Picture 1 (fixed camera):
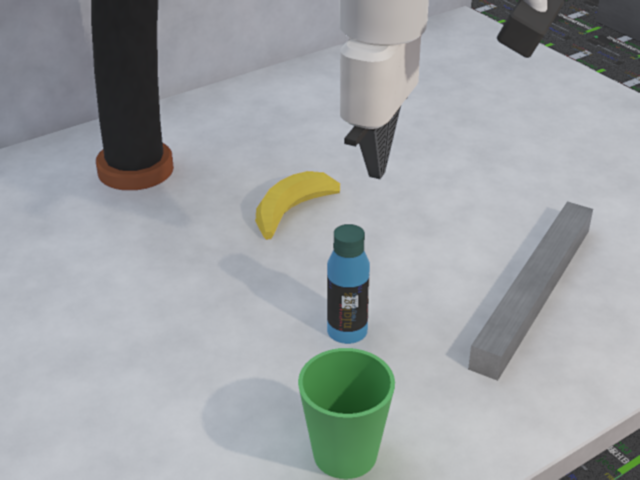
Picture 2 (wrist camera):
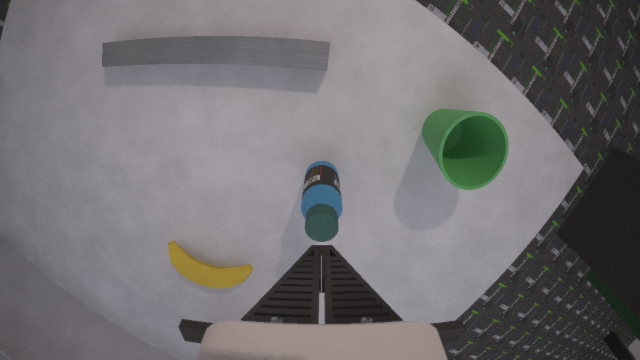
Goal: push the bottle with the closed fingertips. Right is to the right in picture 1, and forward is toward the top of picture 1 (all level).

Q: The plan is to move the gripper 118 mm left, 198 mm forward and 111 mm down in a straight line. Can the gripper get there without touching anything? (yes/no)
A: yes
